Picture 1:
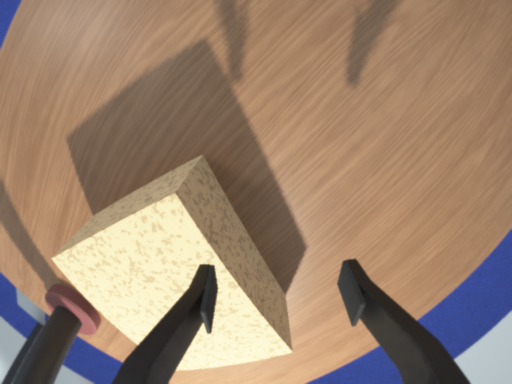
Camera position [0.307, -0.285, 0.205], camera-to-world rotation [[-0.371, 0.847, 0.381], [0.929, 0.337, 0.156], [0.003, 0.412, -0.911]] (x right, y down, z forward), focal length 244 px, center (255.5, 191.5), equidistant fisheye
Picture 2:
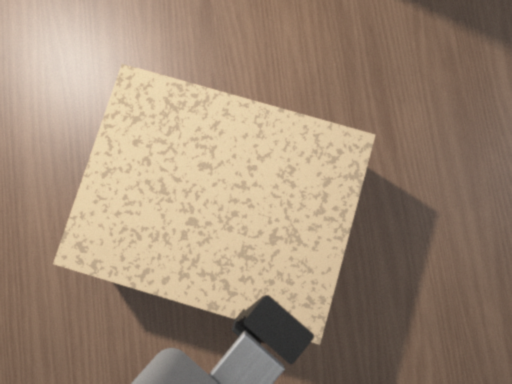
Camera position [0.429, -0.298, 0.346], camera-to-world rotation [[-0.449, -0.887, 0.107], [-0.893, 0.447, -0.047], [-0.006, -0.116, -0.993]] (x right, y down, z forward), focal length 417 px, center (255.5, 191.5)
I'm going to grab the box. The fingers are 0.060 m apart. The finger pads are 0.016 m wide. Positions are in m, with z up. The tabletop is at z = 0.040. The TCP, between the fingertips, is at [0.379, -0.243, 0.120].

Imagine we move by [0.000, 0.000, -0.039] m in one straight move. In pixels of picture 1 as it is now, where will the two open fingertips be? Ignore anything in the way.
[224, 232] and [322, 229]

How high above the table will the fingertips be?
0.041 m

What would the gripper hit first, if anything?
The box

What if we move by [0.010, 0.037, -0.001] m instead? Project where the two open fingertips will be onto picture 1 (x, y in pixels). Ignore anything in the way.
[278, 304] and [379, 294]

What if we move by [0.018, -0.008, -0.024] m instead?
[201, 264] and [302, 263]

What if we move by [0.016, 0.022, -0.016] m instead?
[248, 285] and [347, 280]

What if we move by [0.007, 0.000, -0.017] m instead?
[217, 263] and [325, 260]
